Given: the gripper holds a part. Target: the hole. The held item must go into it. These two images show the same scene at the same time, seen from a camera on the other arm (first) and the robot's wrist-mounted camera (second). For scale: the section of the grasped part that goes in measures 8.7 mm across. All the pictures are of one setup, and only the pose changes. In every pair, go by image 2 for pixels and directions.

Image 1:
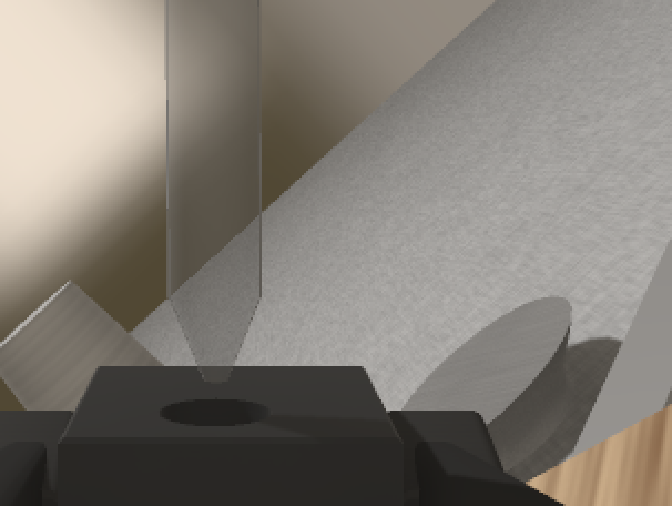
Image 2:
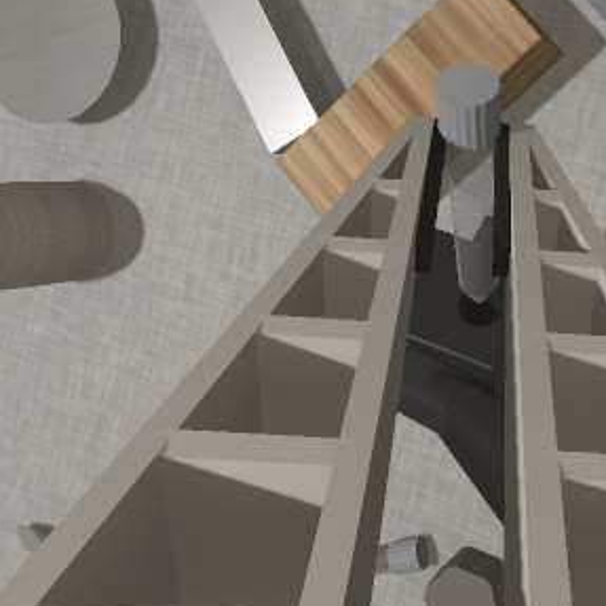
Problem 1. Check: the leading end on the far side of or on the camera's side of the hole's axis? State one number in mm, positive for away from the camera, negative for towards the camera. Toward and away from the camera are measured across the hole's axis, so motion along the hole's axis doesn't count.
0

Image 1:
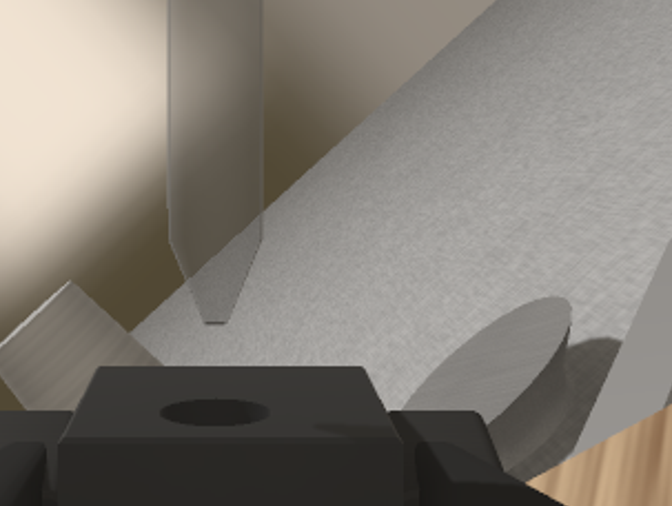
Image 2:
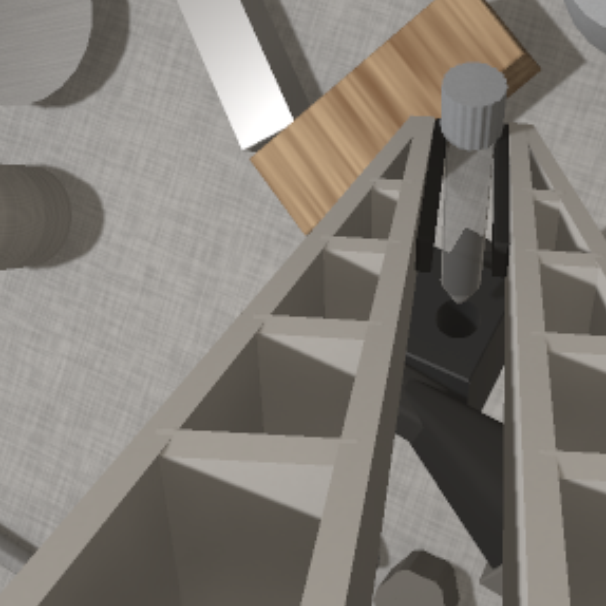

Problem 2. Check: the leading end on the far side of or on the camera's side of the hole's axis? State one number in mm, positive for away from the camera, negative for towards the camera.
0
